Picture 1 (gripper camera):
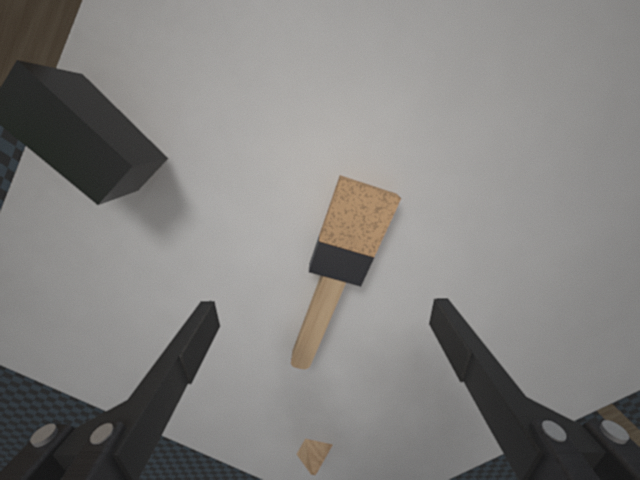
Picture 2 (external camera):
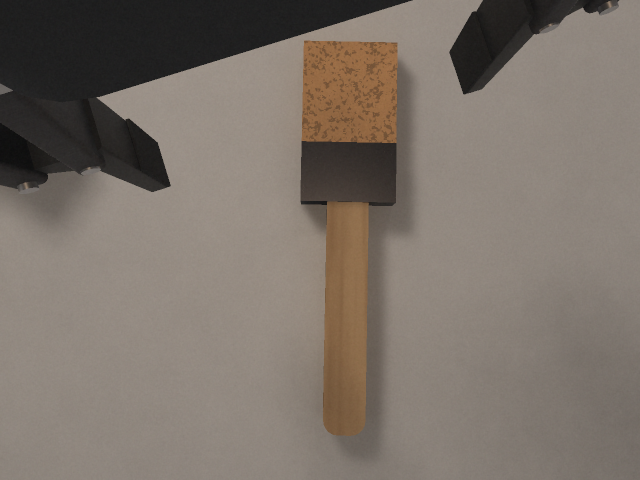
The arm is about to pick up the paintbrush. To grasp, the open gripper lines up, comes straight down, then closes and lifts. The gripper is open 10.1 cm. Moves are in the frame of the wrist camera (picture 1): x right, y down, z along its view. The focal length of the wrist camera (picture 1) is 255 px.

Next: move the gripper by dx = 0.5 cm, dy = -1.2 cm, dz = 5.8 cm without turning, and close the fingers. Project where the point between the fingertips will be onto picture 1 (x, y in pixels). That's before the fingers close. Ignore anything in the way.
(330, 271)

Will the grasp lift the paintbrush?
No

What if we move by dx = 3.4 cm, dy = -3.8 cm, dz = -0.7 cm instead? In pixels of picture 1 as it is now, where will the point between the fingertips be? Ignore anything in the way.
(400, 231)

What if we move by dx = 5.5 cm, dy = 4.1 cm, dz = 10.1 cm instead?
(384, 326)

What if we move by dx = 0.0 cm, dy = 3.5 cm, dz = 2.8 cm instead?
(323, 358)

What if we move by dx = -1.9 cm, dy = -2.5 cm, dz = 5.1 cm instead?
(293, 254)
